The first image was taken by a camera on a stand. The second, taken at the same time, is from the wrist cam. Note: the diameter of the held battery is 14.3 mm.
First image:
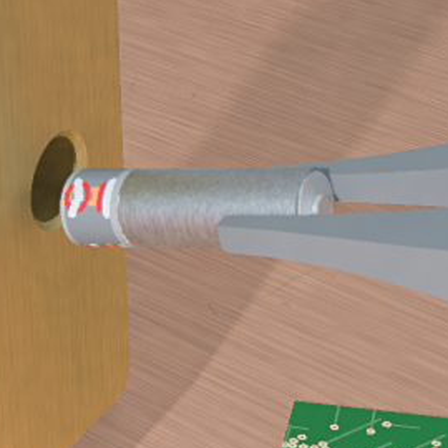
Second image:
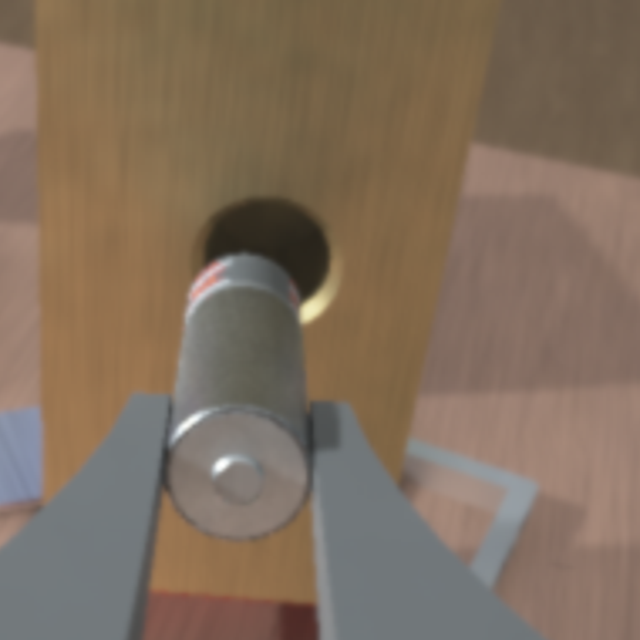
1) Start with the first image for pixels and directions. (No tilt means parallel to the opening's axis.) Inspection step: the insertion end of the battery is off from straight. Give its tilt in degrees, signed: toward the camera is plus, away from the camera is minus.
-8°
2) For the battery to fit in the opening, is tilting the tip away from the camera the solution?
No
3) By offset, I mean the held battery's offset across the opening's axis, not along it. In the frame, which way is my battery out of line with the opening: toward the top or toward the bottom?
bottom
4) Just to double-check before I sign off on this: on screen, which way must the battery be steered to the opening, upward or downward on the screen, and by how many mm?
Upward, 4 mm
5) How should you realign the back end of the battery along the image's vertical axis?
Tilt it down
